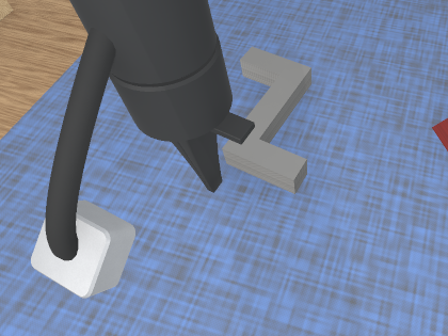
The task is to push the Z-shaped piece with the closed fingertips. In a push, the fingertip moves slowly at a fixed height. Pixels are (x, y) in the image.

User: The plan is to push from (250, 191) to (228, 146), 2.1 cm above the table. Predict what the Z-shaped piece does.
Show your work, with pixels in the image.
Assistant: In the image, it goes mostly up.
The center of mass is at (271, 113). Projected to the push's height, it's at (270, 107).
The push's line passes left of the center of mass.
Pushing up, left of the center of mass, turns it clockwise.
Answer: It slides, and turns clockwise by about 10° (seen from above).
